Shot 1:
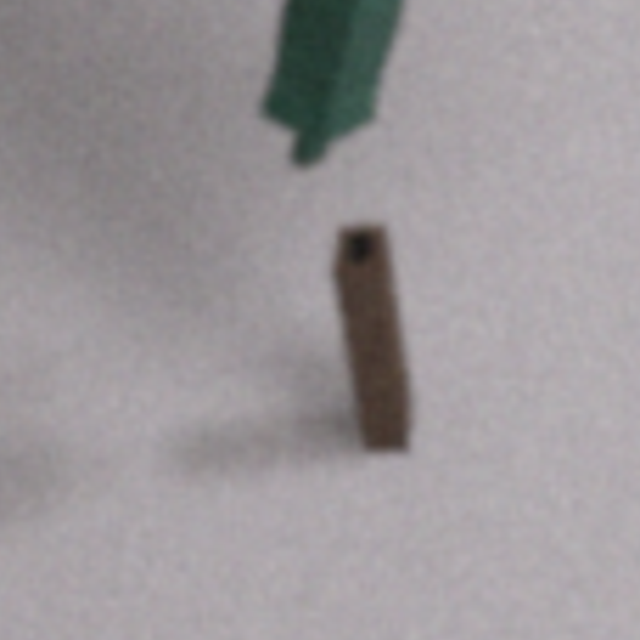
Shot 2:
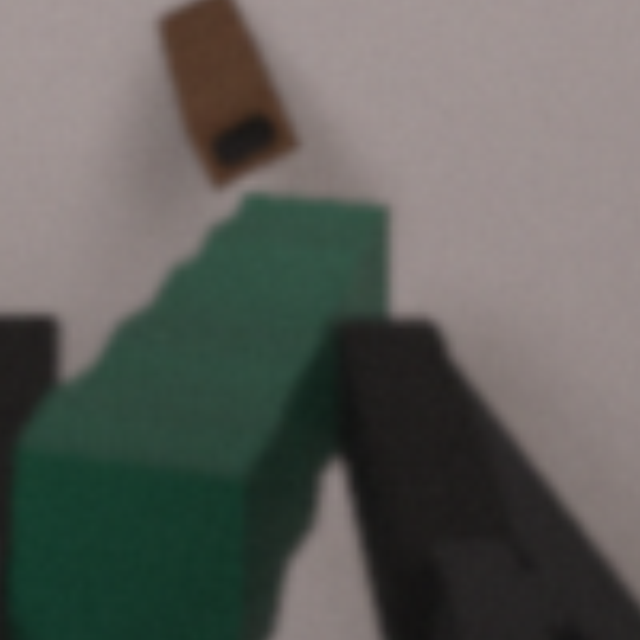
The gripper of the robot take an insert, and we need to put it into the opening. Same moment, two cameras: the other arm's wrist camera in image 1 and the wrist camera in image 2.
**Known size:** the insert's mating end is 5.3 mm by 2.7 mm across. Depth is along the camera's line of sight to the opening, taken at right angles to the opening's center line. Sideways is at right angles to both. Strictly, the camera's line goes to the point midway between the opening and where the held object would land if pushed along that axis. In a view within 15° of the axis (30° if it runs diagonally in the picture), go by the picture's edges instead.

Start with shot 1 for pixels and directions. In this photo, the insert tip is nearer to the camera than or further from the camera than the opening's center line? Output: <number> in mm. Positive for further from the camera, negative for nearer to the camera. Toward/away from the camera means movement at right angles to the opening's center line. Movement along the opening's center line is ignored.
-2.0
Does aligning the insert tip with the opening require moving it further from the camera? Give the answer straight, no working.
Yes
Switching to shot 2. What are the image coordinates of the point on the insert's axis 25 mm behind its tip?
(270, 331)
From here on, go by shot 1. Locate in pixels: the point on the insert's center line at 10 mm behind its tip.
(326, 80)
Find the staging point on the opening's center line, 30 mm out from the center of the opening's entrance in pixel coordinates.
(324, 37)
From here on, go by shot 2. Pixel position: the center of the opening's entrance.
(243, 140)
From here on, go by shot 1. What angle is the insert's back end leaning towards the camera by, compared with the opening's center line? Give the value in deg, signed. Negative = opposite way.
-7
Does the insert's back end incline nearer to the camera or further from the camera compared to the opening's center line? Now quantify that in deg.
7 degrees further
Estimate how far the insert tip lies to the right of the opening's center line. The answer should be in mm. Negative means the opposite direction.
-4.2
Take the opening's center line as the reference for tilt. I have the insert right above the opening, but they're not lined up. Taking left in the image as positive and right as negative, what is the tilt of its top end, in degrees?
-21°
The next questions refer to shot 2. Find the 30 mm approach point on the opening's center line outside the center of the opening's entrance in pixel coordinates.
(303, 310)
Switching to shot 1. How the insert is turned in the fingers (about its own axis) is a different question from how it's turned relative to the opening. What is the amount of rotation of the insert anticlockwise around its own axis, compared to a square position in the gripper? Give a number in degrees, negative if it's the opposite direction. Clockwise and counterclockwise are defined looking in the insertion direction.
-1
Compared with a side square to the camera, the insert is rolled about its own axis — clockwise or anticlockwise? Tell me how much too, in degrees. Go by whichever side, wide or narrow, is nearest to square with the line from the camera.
Can't tell exactly from this view: somewhere between 41 degrees clockwise and 5 degrees anticlockwise. A closer look or another angle would help.
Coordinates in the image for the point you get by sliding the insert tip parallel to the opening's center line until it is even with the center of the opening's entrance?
(326, 264)
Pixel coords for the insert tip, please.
(307, 159)
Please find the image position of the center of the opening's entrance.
(359, 248)
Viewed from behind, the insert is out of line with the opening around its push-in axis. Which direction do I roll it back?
Counterclockwise
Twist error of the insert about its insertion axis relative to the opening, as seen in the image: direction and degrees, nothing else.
clockwise 28°
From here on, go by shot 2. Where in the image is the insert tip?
(325, 243)
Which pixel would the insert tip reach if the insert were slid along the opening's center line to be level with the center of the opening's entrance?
(291, 161)
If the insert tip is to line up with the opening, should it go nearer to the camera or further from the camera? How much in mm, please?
3.3 mm nearer
